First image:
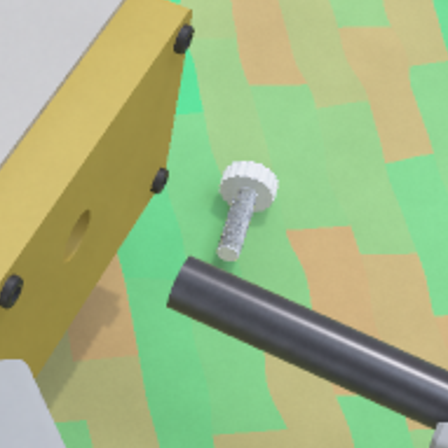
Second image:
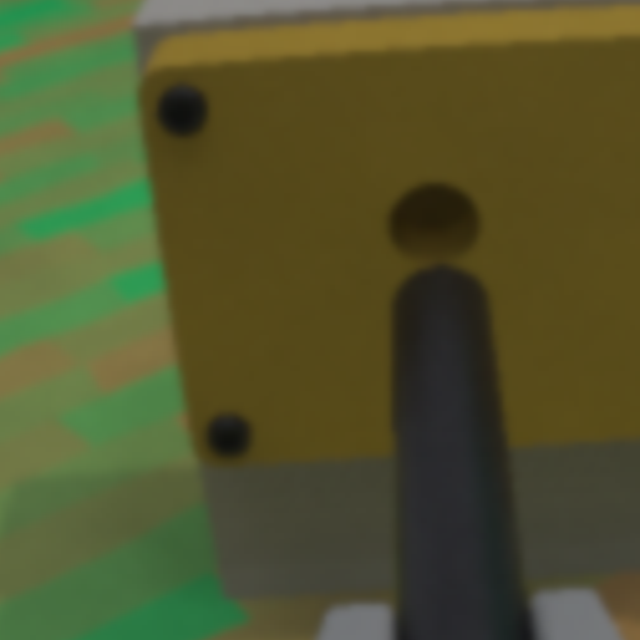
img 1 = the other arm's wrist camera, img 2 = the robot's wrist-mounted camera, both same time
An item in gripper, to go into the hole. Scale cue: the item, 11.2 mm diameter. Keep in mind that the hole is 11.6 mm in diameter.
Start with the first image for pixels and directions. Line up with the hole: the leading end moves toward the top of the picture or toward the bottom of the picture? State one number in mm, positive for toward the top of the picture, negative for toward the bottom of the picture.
-0.1
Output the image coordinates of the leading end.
[179, 281]
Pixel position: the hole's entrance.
[77, 235]
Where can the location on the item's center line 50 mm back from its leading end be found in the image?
[421, 391]
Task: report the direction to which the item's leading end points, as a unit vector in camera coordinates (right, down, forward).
[-0.88, -0.40, 0.26]
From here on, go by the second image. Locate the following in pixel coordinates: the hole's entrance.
[434, 225]
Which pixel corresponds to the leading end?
[441, 309]
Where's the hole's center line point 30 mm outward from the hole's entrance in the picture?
[441, 341]
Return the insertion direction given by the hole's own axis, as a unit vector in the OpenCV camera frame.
[-0.10, -0.54, 0.84]
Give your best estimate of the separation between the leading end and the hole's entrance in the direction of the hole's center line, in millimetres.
22.5 mm
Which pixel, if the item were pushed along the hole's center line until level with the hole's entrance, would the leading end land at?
[435, 225]
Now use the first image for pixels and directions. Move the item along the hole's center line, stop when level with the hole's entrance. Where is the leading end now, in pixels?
[77, 235]
